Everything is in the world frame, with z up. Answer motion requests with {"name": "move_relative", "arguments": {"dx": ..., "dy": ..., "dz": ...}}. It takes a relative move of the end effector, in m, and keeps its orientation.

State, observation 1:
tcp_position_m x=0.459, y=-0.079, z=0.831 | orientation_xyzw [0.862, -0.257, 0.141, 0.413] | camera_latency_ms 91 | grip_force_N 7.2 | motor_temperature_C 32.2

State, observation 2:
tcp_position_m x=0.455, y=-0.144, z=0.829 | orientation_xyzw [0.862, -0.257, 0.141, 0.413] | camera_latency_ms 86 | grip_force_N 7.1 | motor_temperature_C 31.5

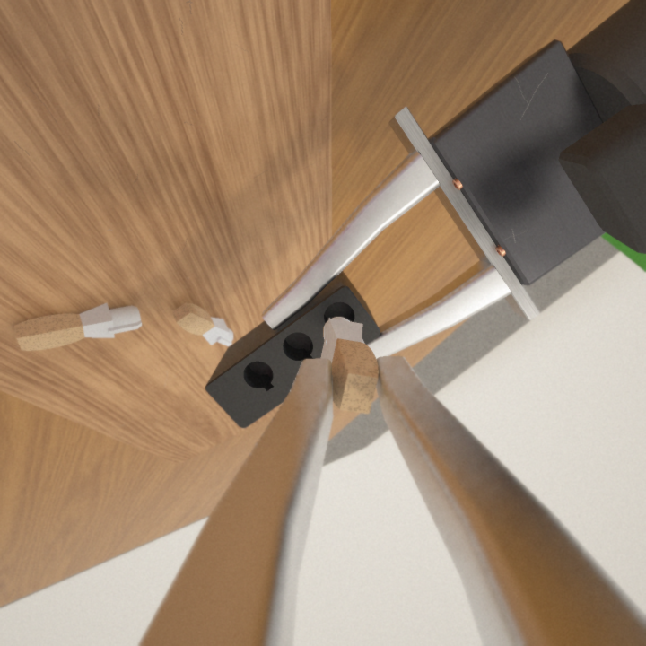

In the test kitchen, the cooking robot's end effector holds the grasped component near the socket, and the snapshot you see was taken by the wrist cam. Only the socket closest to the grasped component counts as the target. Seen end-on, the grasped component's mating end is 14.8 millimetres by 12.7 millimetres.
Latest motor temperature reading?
31.5 C

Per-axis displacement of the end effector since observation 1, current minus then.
x=-0.004, y=-0.065, z=-0.002

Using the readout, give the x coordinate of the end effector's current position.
0.455 m
